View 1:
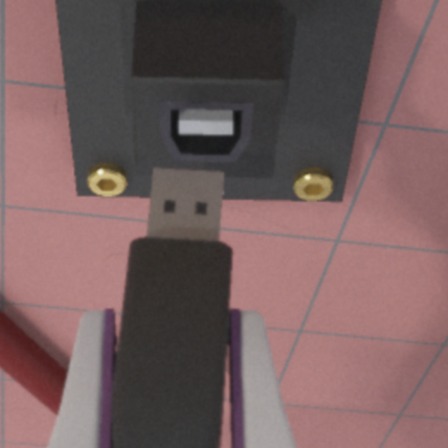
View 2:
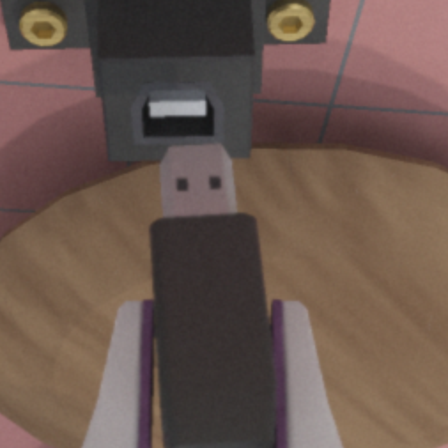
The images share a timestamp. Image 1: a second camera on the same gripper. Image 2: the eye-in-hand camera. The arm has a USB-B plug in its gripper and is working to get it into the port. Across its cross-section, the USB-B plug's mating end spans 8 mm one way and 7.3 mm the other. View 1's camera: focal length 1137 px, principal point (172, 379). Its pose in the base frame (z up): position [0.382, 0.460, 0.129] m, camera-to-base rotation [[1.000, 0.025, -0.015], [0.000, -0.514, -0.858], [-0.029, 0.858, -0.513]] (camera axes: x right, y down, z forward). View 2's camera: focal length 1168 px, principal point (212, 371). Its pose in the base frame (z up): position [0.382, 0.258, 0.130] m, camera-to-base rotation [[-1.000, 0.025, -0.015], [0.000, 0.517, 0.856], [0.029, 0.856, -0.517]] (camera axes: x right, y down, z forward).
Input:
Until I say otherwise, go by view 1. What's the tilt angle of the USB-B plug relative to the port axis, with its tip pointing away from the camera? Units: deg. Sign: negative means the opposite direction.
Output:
0
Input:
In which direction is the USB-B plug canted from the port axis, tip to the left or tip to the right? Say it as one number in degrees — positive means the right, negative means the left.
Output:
+3
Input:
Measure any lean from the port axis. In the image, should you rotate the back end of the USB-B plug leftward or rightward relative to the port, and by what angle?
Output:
Rightward, 3°
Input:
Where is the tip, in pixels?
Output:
(188, 189)
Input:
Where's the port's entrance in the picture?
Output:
(205, 132)
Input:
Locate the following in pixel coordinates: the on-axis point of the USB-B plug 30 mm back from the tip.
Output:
(168, 414)
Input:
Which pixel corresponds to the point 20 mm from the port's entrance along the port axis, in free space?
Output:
(203, 267)
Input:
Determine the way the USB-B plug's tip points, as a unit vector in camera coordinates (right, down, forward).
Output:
[0.07, -0.86, 0.51]
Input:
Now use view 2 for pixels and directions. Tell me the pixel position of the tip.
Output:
(195, 165)
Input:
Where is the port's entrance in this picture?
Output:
(177, 113)
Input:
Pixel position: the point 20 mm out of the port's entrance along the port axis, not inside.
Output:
(180, 252)
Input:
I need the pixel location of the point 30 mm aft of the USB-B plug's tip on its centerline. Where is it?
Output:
(216, 397)
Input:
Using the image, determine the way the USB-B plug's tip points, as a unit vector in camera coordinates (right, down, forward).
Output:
[-0.07, -0.85, 0.52]
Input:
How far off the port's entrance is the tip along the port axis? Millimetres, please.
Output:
8.4 mm
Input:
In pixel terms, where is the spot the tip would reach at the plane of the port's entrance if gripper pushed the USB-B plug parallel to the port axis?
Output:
(194, 110)
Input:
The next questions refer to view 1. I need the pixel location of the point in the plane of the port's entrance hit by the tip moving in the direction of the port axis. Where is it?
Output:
(190, 135)
